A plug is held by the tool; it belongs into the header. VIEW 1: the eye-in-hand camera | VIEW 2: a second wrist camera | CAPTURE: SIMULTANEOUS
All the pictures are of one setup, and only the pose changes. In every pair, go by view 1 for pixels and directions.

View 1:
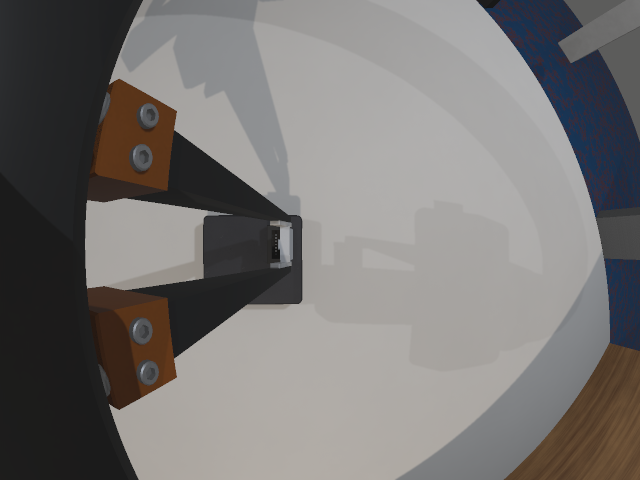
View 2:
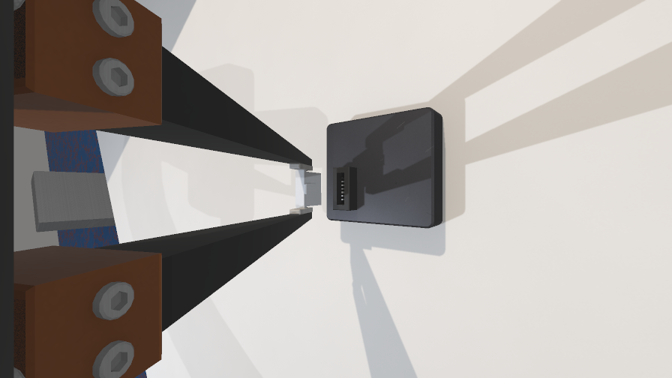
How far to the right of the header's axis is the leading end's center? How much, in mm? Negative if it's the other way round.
7.7
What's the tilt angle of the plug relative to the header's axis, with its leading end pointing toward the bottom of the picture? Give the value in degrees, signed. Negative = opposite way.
-0.3
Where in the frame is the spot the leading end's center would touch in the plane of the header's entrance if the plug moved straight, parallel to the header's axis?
(288, 244)
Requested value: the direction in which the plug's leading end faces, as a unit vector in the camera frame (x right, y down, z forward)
[0.04, -0.01, 1.00]
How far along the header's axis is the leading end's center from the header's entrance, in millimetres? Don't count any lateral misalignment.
10.3 mm

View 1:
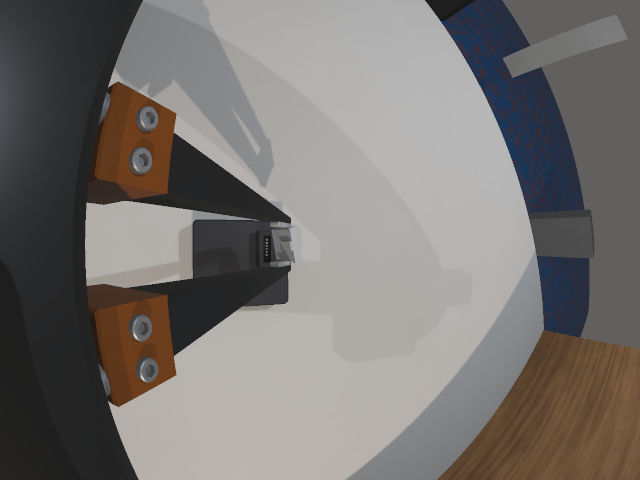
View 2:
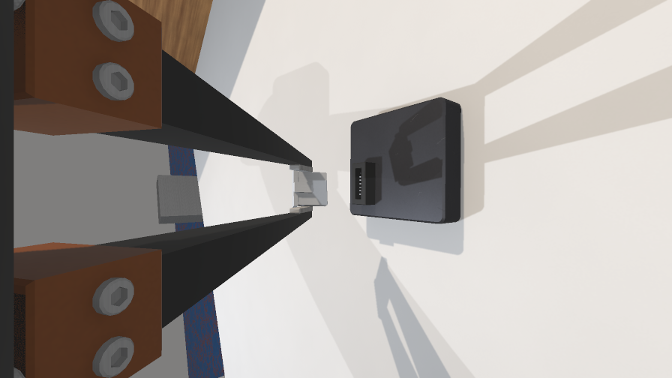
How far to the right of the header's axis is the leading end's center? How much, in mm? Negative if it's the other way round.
0.4
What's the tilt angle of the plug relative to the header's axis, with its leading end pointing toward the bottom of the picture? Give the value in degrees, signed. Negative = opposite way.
-1.0
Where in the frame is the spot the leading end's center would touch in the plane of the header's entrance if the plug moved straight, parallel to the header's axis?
(267, 243)
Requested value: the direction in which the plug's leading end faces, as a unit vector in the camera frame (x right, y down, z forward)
[-0.69, -0.03, 0.72]
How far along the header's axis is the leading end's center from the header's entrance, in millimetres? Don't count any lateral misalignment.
22.0 mm

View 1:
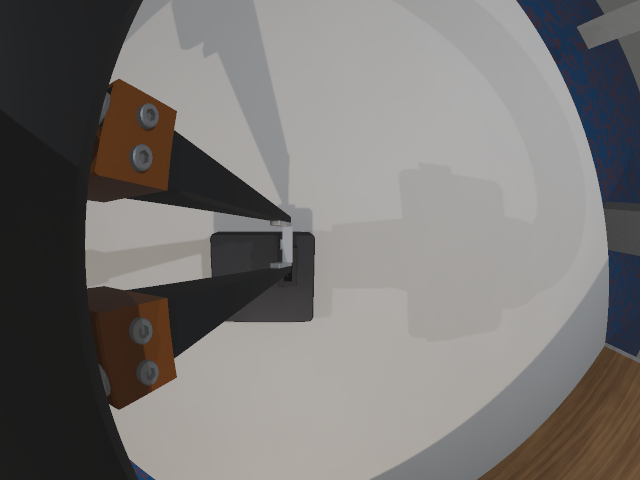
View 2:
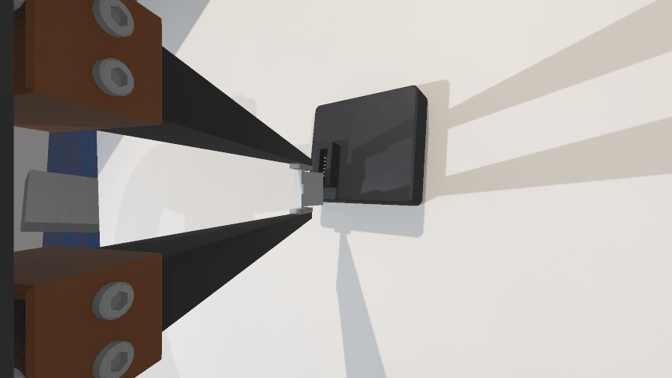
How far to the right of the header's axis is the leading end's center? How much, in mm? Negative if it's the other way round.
-0.7
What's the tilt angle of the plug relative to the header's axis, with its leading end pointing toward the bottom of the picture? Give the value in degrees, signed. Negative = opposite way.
7.7
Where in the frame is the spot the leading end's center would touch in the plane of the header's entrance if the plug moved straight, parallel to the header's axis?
(286, 244)
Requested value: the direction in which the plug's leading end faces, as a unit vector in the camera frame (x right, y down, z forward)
[-0.13, 0.00, 0.99]
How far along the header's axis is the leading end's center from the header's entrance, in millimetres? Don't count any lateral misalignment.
1.3 mm

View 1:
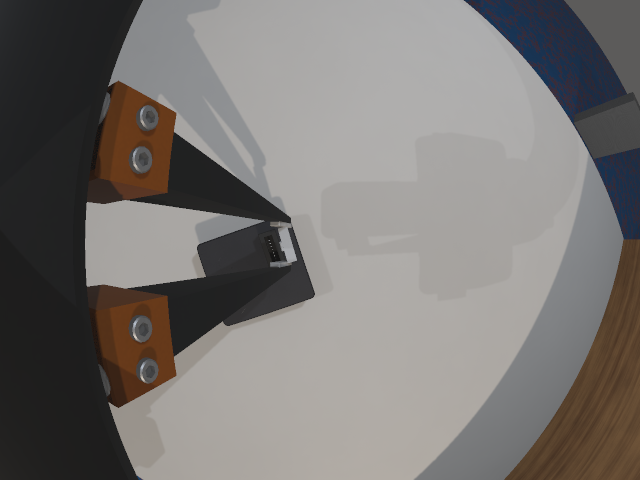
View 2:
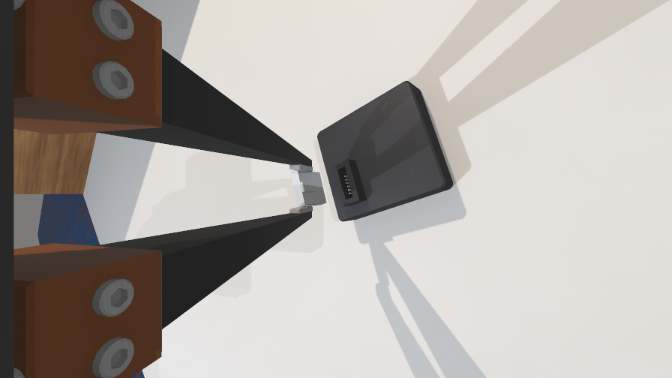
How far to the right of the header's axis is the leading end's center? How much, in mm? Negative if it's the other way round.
8.3
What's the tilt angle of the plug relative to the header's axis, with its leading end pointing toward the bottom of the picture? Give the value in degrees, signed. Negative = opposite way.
0.0
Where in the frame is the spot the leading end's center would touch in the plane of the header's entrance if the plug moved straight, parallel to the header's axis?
(285, 244)
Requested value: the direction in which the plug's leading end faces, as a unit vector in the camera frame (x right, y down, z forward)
[-0.13, 0.00, 0.99]
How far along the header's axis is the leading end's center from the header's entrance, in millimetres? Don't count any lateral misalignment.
11.5 mm

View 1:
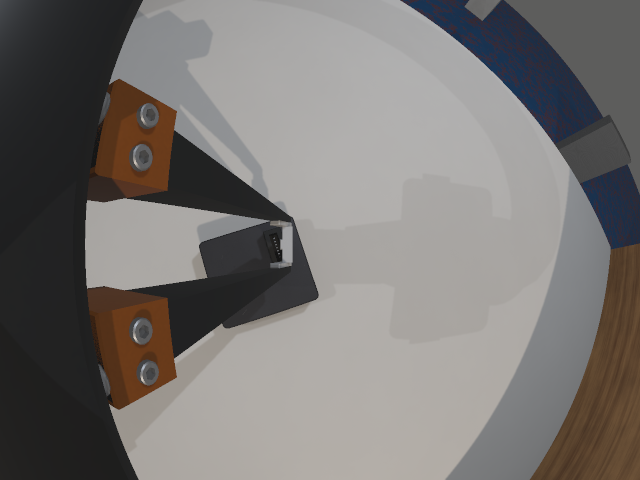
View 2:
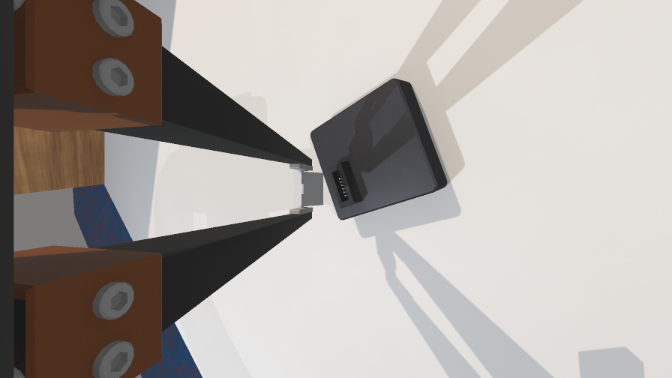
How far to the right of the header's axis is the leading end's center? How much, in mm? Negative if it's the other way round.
4.7
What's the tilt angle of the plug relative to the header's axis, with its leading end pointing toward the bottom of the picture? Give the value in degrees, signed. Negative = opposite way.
-9.4
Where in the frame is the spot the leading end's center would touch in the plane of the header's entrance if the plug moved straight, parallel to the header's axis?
(284, 247)
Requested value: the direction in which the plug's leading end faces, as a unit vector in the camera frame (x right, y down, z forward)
[-0.13, 0.00, 0.99]
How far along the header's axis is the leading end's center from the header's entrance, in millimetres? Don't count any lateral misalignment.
11.1 mm
